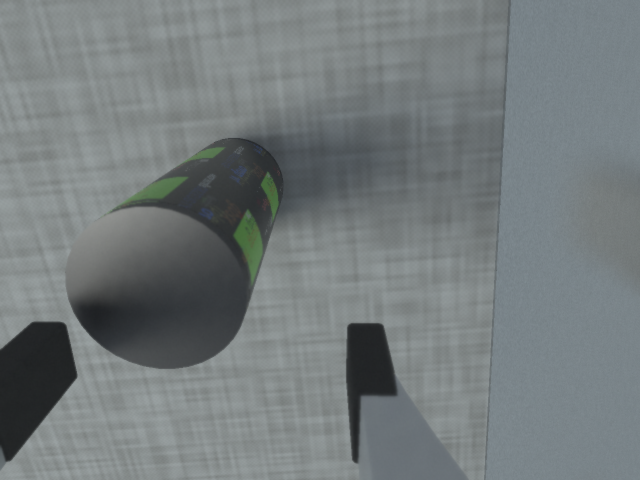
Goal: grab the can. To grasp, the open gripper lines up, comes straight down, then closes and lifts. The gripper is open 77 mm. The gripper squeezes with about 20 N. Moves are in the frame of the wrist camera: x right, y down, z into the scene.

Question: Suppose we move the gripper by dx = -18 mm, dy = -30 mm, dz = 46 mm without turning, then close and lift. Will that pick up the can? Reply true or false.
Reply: true

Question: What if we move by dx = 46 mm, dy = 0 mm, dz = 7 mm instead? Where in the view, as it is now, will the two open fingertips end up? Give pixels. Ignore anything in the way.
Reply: (239, 344) and (497, 345)

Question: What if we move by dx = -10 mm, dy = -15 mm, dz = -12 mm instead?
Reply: (8, 304) and (309, 306)

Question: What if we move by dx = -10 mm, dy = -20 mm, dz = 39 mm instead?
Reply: (102, 269) and (312, 270)

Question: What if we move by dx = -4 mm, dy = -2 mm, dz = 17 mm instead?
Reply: (89, 330) and (329, 332)

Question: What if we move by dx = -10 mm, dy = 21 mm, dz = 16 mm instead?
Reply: (70, 404) and (312, 405)

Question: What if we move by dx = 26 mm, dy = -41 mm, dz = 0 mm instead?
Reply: (164, 203) and (437, 204)
